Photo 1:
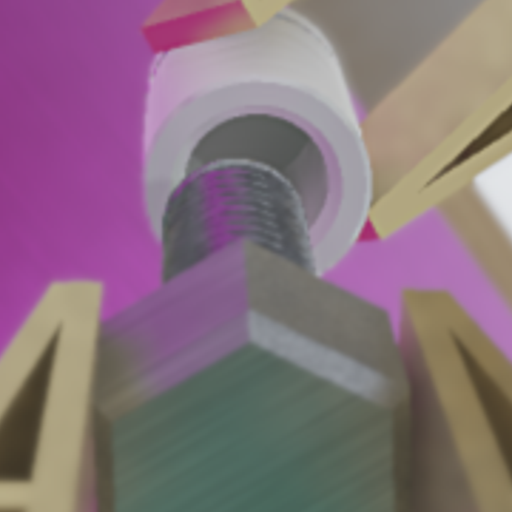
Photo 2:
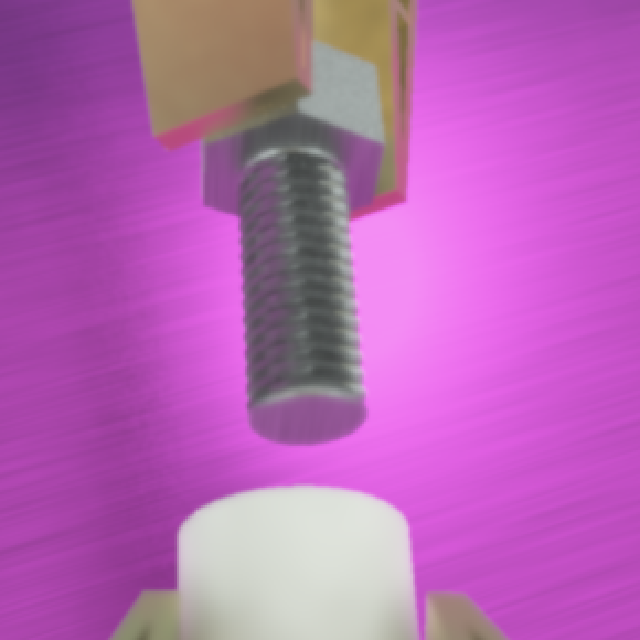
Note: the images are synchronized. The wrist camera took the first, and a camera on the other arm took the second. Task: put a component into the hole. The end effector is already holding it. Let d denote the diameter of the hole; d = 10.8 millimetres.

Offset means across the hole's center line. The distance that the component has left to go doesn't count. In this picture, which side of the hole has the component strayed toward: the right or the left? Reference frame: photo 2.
It has strayed toward the right.
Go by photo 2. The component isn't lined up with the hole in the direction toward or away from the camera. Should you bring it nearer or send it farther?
Nearer
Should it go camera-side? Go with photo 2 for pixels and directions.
Yes.
